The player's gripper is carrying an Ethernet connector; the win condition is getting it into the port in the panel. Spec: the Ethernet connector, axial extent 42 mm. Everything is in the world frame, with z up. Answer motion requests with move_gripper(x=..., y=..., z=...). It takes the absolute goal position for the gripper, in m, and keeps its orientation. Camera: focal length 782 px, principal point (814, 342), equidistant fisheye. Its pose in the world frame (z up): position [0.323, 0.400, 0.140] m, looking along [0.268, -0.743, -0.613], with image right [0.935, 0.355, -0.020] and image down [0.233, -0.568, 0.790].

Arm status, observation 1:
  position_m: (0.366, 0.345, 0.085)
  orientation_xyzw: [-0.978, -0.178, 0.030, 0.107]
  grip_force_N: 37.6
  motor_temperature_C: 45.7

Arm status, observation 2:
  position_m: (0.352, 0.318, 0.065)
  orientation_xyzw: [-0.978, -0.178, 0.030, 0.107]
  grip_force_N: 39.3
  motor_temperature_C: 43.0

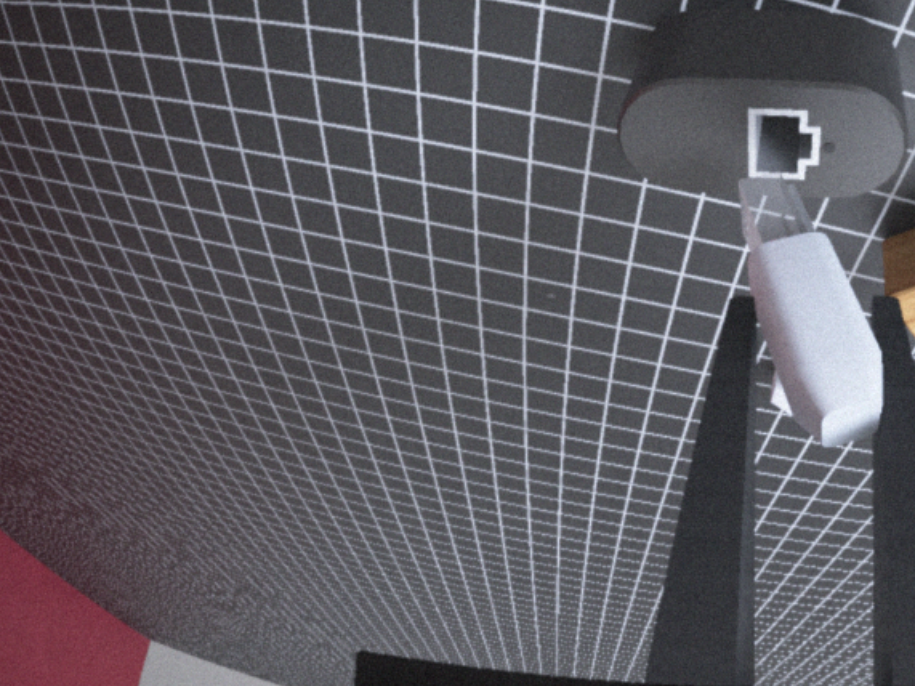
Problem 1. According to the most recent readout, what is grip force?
39.3 N
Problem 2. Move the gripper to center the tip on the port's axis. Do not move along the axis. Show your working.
Now at (0.352, 0.318, 0.065)
Move by (0.001, 0.003, 0.000)
x: 0.352 + 0.001 = 0.353
y: 0.318 + 0.003 = 0.321
z: 0.065 + 0.000 = 0.065
Answer: move_gripper(x=0.353, y=0.321, z=0.065)
